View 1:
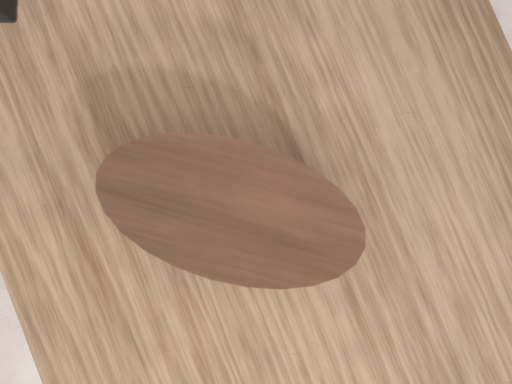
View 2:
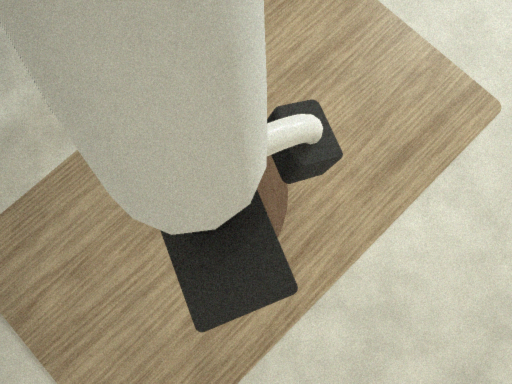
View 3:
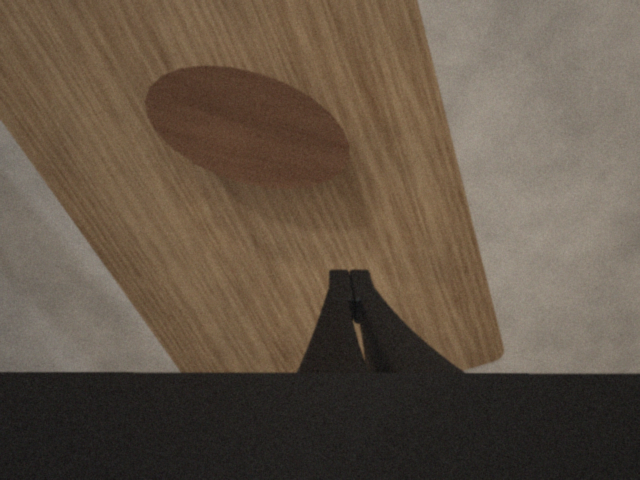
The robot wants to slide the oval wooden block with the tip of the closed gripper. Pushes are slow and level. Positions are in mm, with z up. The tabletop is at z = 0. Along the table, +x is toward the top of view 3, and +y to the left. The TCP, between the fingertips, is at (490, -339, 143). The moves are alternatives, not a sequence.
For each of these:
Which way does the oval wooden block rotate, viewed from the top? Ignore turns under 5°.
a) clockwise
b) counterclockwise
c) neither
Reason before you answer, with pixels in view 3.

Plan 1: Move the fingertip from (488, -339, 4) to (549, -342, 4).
Center of mass: (255, 130)
Path: (334, 201) to (340, 120)
Looking along the push, its line passes 59 mm right of the center of mass.
Pushing on the right turns it counterclockwise.
Answer: b

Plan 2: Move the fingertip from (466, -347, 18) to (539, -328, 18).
Center of mass: (255, 130)
Path: (344, 232) to (320, 134)
Looking along the push, its line passes 43 mm right of the center of mass.
Pushing on the right turns it counterclockwise.
Answer: b

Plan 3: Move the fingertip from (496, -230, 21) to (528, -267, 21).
Center of mass: (255, 130)
Path: (188, 196) to (233, 151)
The line of the push goes through the center of mass.
That leaves almost no lever to turn it.
Answer: c
